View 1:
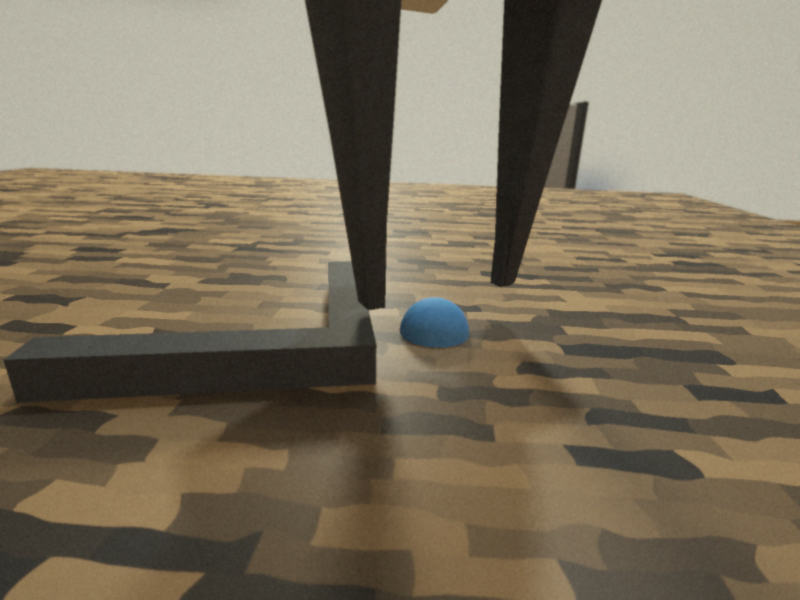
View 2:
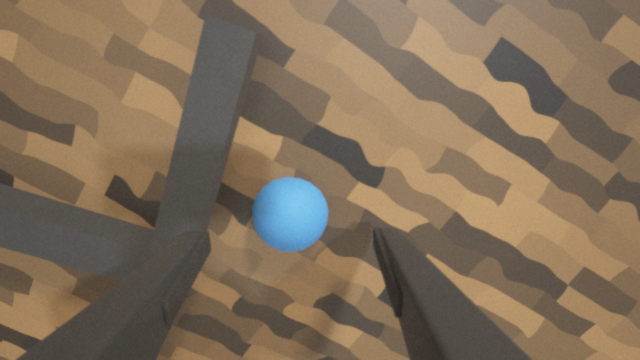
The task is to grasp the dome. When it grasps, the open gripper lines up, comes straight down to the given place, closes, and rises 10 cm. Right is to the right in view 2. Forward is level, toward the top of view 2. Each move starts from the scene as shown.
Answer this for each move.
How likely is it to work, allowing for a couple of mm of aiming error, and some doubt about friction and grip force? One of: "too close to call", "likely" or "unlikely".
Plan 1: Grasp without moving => unlikely
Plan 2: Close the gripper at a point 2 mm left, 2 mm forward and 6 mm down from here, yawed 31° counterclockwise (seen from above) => unlikely
